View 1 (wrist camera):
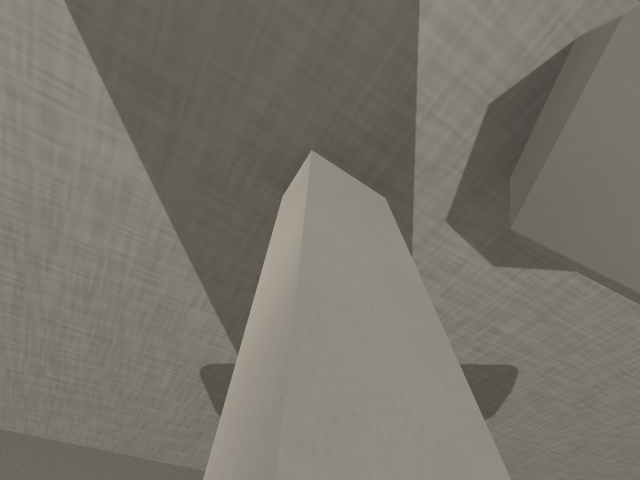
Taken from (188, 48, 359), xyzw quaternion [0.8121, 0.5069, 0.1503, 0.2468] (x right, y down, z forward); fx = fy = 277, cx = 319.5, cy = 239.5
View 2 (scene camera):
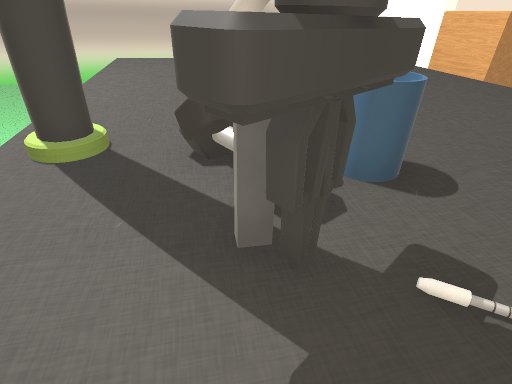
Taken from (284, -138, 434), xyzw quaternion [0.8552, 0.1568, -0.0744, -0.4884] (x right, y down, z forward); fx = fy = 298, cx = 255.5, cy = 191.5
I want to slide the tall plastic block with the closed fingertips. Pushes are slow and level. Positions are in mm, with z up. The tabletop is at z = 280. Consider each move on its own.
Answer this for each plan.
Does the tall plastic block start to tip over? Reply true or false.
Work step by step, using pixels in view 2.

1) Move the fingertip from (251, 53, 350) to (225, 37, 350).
Center of mass: (254, 182)
Path: (301, 156) to (259, 158)
The push is 70 mm up, and the edge of the base is 13 mm past the center of mass.
Tipping takes table friction over about 0.2, and most tables have more.
Answer: true

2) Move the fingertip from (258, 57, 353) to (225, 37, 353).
Center of mass: (254, 182)
Path: (314, 151) to (258, 154)
The push is 73 mm up, and the edge of the base is 13 mm past the center of mass.
Tipping takes table friction over about 0.2, and most tables have more.
Answer: true
